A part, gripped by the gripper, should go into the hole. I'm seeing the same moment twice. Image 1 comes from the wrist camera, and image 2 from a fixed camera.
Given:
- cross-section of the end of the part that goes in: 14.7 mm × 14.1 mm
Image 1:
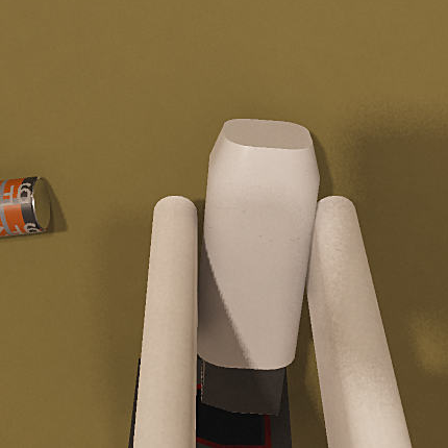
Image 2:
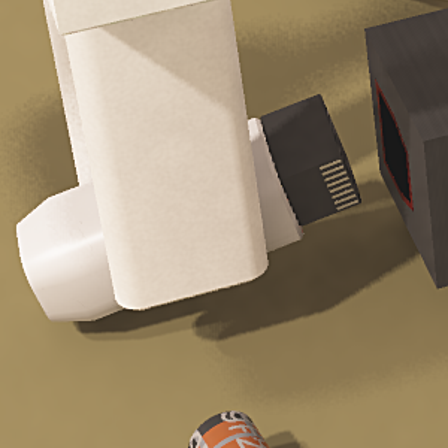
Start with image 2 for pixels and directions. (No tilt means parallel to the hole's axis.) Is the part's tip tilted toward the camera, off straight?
Yes.

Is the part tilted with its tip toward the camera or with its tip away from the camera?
It's tilted 11° with its tip toward the camera.

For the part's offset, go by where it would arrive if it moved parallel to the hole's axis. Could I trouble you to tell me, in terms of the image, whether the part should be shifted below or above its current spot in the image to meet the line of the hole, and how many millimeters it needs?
Below, 2 mm

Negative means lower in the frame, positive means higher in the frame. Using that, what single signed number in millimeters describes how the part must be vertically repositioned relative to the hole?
-2 mm

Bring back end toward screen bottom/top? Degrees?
Toward screen top, 7°

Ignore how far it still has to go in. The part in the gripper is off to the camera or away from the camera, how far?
Away from the camera, 1 mm.

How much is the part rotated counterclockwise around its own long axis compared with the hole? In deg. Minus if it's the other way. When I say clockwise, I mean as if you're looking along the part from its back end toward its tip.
1

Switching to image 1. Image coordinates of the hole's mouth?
(227, 412)

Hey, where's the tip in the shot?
(238, 388)

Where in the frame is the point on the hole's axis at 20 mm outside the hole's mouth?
(228, 341)

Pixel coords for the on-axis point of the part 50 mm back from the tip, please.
(266, 144)

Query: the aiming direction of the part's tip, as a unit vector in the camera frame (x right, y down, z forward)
[-0.08, 0.92, 0.37]

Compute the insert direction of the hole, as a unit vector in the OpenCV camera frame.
[0.00, 0.82, 0.57]

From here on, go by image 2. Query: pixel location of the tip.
(343, 152)

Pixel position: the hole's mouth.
(395, 151)

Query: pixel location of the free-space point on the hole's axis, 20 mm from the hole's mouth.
(273, 182)

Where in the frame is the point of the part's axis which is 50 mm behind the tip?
(46, 268)

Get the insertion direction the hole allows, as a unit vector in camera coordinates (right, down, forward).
[0.94, -0.23, 0.25]

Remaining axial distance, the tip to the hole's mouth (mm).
8 mm

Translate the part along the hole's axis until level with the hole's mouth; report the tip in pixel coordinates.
(390, 140)

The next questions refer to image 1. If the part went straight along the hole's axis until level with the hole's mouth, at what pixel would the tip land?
(237, 415)
